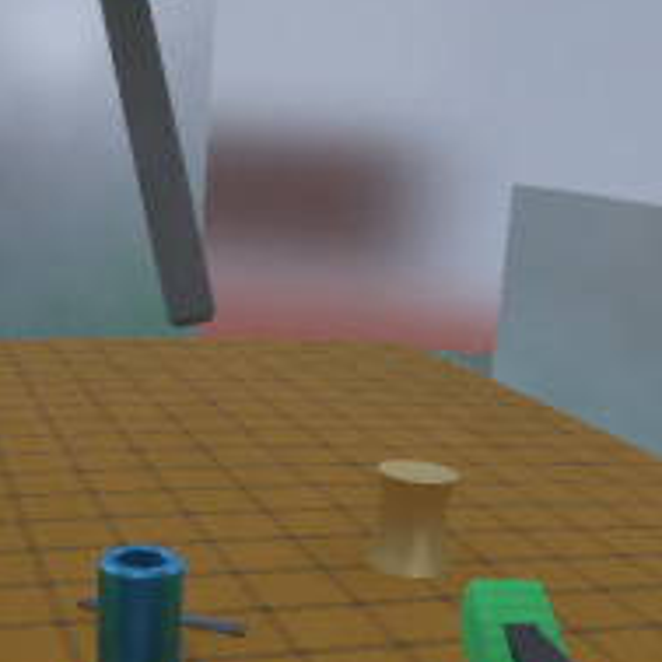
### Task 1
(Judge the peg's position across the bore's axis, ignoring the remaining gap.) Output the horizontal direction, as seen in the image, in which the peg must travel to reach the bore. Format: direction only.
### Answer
left
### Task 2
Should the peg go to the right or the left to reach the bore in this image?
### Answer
The left
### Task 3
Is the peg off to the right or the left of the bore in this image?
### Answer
The right
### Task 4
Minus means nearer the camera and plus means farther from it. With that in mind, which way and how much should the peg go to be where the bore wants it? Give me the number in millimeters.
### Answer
+1.8 mm
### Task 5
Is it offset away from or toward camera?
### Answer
Toward
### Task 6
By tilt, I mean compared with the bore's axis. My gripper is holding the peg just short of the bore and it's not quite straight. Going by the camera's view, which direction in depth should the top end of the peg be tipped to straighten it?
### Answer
Toward the camera
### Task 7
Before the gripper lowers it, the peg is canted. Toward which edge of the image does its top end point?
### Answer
Left
